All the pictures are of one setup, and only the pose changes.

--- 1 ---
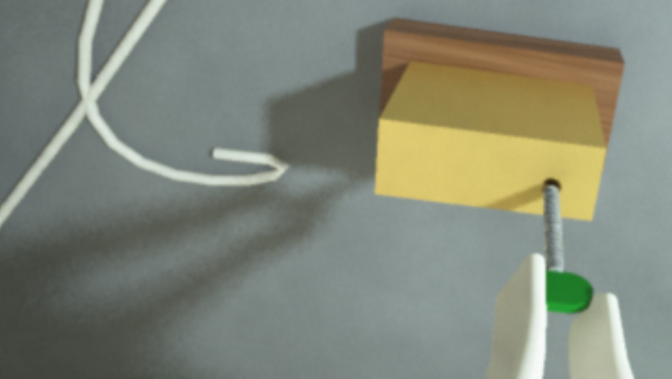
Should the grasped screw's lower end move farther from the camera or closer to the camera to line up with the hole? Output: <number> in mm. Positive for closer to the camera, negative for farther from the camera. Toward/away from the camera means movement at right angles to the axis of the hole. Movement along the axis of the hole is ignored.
0.0

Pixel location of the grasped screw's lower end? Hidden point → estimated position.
(551, 192)

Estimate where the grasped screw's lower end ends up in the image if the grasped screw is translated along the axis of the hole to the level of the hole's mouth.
(550, 187)

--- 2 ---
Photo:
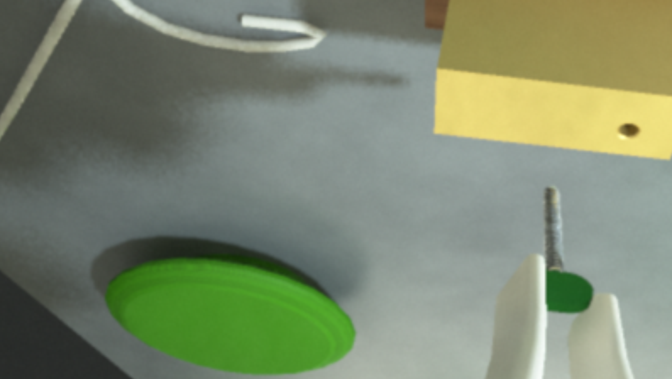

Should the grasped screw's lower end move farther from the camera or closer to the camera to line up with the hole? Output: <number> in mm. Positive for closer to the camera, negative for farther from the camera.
19.6

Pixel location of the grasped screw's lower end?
(551, 192)

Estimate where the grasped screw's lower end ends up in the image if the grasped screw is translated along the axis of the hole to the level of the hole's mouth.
(551, 184)
